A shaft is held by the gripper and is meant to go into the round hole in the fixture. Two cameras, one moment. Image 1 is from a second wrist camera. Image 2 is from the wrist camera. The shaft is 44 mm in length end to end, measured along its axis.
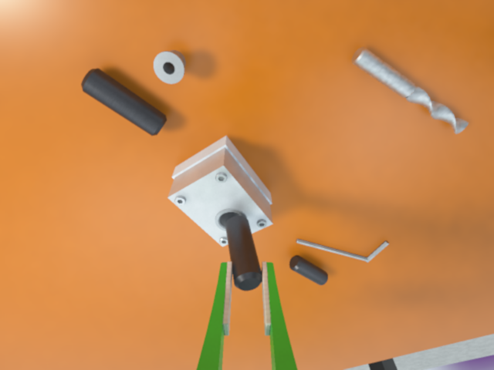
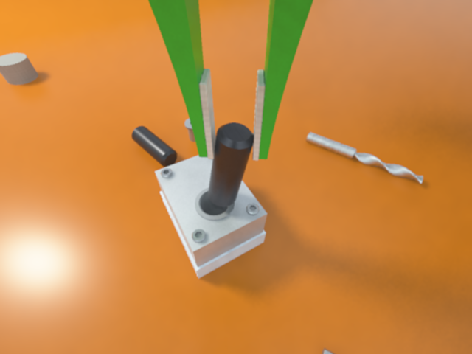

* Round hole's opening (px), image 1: (231, 221)
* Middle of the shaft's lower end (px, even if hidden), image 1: (236, 222)
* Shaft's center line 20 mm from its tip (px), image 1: (241, 246)
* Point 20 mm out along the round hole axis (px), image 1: (230, 245)
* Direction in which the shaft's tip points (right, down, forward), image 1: [-0.18, -0.59, 0.78]
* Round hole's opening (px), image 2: (214, 202)
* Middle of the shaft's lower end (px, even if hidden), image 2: (221, 196)
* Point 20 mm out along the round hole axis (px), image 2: (212, 178)
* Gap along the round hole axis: 2.8 mm
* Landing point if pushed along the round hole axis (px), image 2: (222, 199)
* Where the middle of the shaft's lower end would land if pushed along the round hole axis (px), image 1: (236, 219)

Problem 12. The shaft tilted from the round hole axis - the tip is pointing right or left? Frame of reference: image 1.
Left

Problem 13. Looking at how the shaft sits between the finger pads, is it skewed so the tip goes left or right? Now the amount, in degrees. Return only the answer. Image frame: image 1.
10° left

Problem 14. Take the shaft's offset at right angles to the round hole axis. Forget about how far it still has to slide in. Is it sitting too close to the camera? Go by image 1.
Yes

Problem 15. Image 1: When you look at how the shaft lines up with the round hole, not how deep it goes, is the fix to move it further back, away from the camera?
Yes

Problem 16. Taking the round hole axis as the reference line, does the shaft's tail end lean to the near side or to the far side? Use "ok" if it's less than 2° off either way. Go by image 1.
ok
